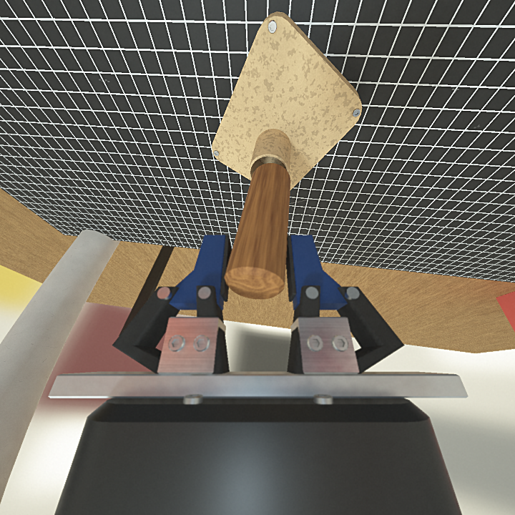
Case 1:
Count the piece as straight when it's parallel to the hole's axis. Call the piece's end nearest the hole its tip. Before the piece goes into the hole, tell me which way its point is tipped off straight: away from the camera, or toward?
Away

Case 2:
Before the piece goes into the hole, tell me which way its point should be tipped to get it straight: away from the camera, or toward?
Toward

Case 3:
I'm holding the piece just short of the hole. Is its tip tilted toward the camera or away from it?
Away from the camera.

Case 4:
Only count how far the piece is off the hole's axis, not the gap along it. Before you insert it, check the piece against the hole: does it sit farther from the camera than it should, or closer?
Closer

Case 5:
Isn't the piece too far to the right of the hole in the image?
Yes

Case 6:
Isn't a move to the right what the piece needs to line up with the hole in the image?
No

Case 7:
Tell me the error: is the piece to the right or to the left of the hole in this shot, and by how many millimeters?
To the right, 2 millimeters
